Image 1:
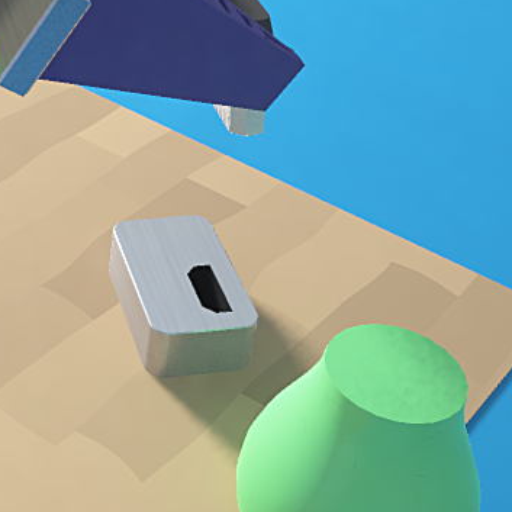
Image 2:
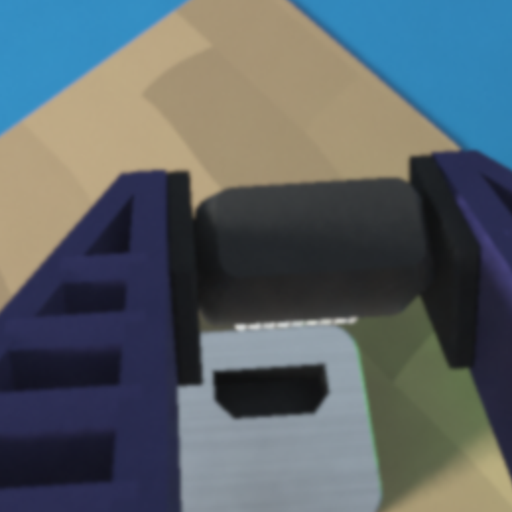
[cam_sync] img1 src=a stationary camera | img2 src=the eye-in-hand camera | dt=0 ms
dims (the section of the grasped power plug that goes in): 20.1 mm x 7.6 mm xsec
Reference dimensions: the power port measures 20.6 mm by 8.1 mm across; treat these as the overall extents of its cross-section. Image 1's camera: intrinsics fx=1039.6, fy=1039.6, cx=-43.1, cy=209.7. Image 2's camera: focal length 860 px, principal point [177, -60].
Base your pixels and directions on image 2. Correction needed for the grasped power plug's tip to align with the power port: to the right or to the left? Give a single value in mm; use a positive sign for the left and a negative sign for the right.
0

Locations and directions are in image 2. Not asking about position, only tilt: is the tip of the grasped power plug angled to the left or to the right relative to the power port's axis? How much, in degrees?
0.6° left

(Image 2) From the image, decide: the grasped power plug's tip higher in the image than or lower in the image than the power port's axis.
lower

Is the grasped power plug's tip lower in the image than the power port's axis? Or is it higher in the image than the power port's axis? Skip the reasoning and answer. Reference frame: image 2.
lower

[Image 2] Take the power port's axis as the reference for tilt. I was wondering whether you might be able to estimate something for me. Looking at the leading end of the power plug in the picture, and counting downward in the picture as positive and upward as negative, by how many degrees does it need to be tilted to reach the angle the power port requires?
+6.5°
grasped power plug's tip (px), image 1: [234, 114]
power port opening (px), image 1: [207, 288]
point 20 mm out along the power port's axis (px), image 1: [217, 234]
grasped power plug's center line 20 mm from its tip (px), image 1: [238, 46]
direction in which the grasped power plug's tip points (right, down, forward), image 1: [0.12, 0.78, 0.62]
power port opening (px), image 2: [271, 391]
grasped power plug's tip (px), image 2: [292, 293]
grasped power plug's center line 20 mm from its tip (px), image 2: [306, 255]
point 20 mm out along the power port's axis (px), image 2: [276, 363]
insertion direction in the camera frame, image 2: [0.04, 0.63, 0.77]
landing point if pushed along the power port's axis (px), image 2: [272, 399]
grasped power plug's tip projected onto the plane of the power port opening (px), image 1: [203, 289]
